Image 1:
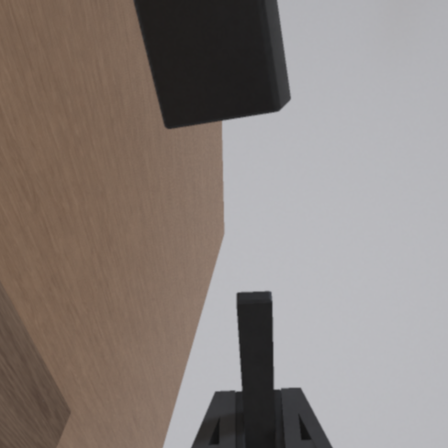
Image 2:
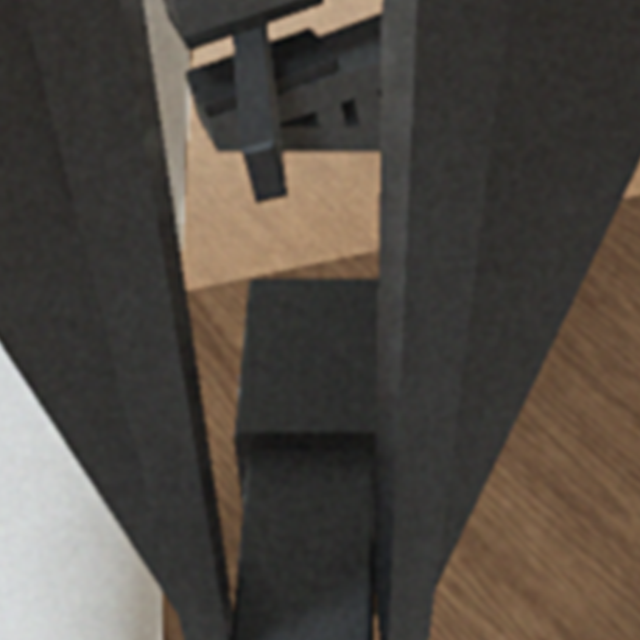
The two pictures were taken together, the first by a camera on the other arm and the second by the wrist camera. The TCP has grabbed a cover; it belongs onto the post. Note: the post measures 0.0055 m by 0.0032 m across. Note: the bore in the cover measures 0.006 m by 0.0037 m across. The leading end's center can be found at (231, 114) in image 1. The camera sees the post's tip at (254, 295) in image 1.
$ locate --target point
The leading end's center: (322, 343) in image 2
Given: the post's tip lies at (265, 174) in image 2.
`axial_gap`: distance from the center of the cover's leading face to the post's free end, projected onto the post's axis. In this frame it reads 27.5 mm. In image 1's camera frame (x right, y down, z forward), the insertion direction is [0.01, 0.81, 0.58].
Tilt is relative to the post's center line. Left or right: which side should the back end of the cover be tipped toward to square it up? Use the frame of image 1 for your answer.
Right
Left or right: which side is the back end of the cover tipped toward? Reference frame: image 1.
Left
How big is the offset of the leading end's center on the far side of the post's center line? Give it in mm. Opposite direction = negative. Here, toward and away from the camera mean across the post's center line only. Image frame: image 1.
-3
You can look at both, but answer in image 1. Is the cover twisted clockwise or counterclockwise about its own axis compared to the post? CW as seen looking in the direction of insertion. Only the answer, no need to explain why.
Clockwise
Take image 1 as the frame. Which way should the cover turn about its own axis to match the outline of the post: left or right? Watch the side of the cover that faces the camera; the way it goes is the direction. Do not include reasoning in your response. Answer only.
Right
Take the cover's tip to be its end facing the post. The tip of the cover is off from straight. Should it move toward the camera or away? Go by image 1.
away
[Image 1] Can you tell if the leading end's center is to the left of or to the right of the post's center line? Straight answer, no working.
Left
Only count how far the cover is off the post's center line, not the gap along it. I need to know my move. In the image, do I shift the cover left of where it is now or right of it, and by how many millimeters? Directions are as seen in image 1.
Right of it, 2 mm
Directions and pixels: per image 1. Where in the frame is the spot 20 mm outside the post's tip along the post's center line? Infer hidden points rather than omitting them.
(248, 167)
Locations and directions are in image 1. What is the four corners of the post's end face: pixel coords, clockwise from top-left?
(238, 292), (269, 290), (269, 299), (238, 300)
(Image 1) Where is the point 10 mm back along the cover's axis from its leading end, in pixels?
(213, 19)
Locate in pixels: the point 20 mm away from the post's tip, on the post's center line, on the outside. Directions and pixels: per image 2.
(276, 284)
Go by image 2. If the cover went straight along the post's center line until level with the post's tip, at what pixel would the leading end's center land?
(301, 185)
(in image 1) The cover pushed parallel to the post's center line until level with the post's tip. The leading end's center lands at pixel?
(242, 307)
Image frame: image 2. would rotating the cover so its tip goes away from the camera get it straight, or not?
yes
